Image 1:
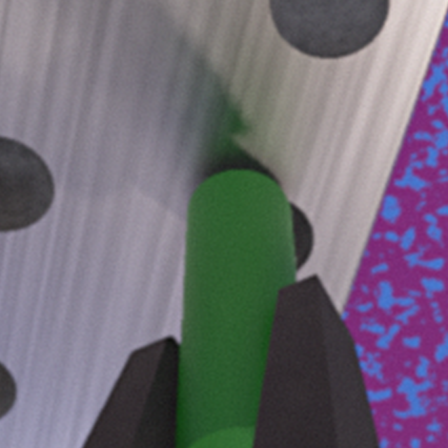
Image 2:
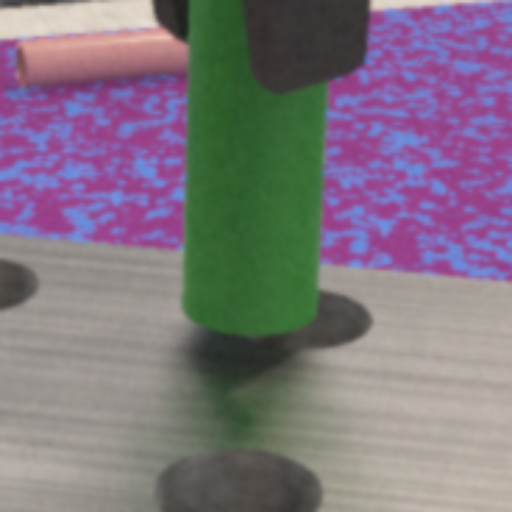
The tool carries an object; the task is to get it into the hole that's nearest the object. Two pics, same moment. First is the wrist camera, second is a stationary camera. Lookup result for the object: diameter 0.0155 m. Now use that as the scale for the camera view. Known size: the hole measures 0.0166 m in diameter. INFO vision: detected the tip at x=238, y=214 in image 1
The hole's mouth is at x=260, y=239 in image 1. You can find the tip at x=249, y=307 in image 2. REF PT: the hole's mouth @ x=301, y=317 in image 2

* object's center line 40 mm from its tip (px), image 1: x=242, y=393
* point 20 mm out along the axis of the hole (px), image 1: x=258, y=318
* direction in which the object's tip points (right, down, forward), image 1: [-0.08, -0.53, 0.84]
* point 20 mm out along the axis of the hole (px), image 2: x=307, y=156
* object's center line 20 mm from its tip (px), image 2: x=255, y=140
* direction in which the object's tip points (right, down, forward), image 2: [-0.05, 0.95, 0.31]
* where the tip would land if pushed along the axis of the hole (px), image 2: x=248, y=330
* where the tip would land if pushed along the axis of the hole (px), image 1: x=239, y=204
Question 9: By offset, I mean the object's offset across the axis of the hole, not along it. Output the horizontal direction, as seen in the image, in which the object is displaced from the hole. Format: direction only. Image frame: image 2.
left
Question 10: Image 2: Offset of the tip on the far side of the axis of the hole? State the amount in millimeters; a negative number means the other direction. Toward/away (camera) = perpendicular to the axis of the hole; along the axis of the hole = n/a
-3.7
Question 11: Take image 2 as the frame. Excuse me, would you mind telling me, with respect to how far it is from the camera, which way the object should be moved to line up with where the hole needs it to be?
Farther from the camera
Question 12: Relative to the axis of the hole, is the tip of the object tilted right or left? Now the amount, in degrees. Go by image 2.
0°
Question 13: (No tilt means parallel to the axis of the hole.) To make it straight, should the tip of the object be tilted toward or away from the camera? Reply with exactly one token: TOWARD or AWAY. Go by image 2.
AWAY
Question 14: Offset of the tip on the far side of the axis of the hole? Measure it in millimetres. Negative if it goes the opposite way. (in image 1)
-6.2
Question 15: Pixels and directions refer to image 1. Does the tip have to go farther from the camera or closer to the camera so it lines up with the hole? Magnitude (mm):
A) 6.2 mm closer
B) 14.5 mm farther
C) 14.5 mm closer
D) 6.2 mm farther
D
